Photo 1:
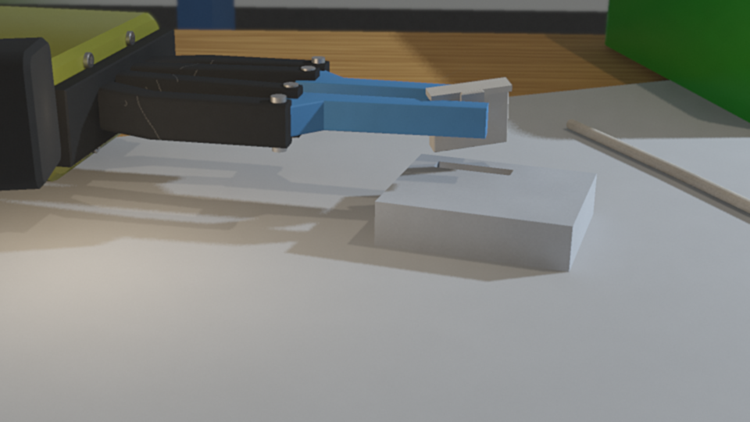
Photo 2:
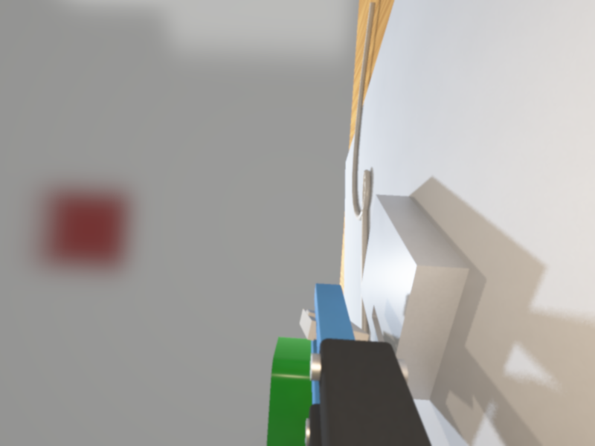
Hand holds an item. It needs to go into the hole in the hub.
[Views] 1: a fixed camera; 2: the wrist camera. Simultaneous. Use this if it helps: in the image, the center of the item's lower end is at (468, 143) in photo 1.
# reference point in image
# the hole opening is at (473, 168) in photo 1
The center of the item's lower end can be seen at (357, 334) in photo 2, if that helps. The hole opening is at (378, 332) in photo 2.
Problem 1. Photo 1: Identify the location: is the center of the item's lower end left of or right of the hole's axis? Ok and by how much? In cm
0.19 cm left
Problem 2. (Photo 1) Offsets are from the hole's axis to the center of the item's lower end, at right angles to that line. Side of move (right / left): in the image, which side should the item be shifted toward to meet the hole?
Right
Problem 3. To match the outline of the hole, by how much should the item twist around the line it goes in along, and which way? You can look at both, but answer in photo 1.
Clockwise, 31°.
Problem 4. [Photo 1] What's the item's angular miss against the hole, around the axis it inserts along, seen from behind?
31 degrees counterclockwise
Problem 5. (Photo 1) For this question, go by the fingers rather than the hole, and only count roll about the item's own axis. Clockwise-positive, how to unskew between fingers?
+23°
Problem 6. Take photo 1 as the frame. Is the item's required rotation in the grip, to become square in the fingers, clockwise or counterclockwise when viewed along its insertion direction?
Clockwise
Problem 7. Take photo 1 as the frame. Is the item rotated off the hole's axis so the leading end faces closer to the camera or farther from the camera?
Farther
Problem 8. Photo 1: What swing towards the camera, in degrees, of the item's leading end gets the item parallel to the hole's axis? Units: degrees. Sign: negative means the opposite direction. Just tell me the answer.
11
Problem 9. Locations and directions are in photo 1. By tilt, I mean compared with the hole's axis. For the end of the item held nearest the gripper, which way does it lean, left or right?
left
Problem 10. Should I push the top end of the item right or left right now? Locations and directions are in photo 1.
Right
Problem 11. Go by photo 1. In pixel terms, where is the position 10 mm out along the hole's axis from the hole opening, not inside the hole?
(475, 137)
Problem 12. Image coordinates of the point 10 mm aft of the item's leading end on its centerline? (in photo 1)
(468, 115)
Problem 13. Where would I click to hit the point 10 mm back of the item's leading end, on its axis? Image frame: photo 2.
(330, 328)
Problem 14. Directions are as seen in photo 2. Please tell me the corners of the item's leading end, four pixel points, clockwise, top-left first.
(350, 320), (369, 334), (366, 351), (347, 334)
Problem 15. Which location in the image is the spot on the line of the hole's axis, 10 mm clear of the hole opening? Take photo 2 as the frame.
(351, 330)
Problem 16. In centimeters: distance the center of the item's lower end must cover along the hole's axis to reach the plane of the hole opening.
0.78 cm
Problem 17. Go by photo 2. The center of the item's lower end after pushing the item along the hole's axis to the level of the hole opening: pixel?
(379, 336)
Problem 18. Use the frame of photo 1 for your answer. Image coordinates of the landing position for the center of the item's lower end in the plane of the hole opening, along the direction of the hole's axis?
(467, 167)
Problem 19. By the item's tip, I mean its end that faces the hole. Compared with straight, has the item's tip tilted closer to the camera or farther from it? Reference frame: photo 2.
Farther from the camera.
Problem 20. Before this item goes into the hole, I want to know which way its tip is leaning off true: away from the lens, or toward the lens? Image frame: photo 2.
Away from the lens
